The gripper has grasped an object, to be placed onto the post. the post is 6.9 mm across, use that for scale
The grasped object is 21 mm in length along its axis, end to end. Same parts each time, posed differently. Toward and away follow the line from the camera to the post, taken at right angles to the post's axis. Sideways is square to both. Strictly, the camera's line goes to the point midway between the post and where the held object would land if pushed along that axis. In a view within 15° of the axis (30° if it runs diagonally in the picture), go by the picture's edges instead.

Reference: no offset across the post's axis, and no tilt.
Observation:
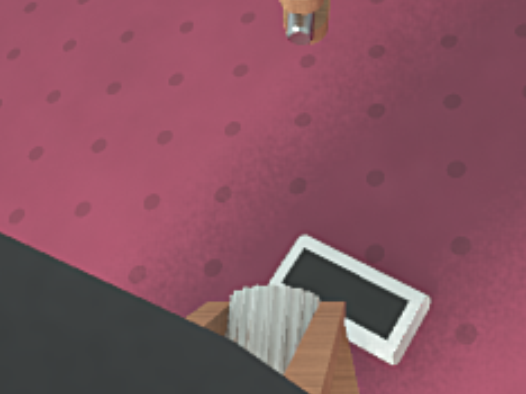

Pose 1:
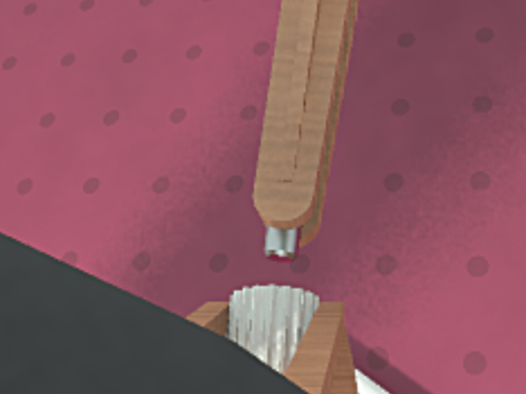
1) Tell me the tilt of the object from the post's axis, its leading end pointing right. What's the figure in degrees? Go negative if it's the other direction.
-4

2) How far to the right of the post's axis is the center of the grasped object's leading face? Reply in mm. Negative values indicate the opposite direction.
0.7

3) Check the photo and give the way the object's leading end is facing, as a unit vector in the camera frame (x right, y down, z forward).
[0.00, -0.87, 0.48]

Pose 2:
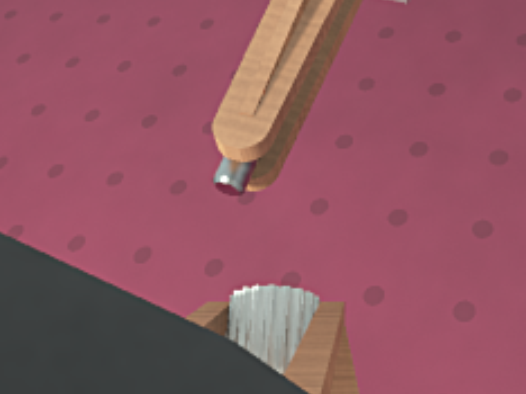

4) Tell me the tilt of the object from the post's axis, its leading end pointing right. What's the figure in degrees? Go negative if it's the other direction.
-16

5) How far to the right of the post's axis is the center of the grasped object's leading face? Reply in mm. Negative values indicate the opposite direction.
18.0

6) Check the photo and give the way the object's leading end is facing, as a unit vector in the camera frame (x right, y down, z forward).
[0.00, -0.87, 0.48]

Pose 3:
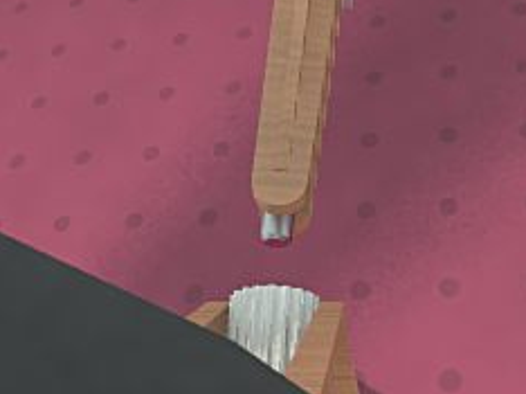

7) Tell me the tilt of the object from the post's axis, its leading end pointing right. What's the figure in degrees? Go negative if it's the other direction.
-2

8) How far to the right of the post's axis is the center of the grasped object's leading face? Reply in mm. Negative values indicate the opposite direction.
1.7

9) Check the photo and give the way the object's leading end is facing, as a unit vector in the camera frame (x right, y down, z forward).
[0.00, -0.87, 0.48]

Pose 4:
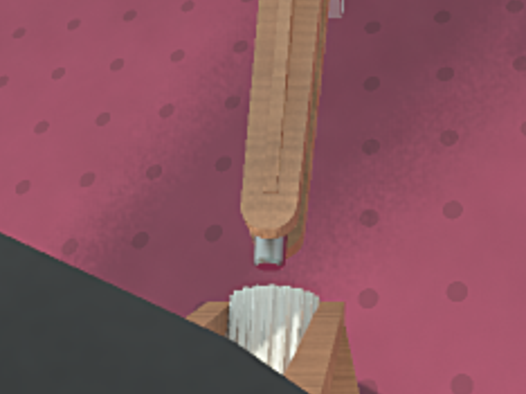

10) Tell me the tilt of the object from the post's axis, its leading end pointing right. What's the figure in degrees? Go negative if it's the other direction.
0

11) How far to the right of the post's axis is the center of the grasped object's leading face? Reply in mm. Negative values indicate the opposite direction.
2.2

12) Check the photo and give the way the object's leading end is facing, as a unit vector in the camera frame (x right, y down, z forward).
[0.00, -0.87, 0.48]

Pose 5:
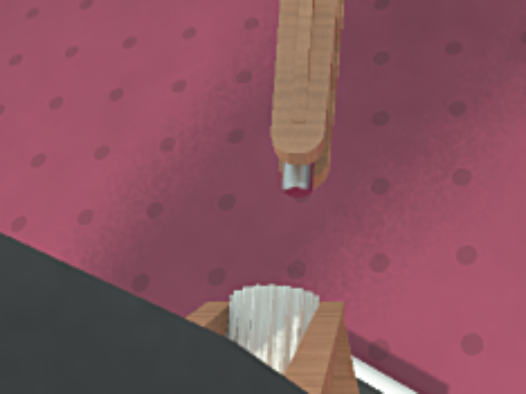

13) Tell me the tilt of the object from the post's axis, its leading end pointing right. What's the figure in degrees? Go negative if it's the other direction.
0

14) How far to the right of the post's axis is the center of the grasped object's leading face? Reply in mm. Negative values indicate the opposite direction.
-2.4

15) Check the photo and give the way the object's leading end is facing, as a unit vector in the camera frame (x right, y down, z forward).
[0.00, -0.87, 0.49]

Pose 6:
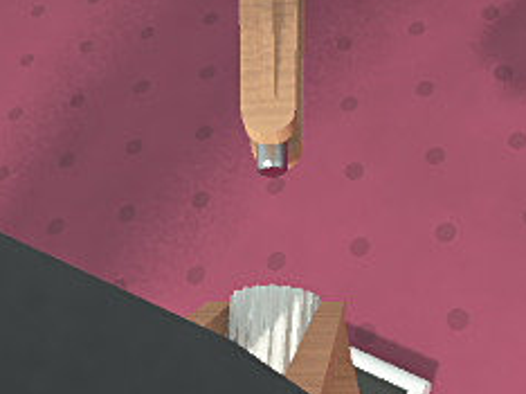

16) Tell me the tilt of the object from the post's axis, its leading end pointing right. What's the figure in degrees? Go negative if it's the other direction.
5

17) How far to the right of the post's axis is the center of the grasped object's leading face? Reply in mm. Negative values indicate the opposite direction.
0.8

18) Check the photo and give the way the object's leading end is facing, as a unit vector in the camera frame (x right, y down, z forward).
[0.00, -0.87, 0.48]

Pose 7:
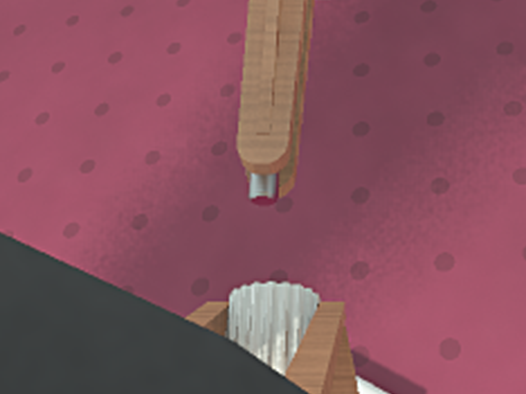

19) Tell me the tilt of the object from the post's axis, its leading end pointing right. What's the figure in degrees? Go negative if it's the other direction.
-1

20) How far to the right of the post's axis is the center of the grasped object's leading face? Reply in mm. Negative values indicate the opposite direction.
4.5

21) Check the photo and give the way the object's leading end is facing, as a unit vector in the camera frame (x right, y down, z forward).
[-0.04, -0.85, 0.52]
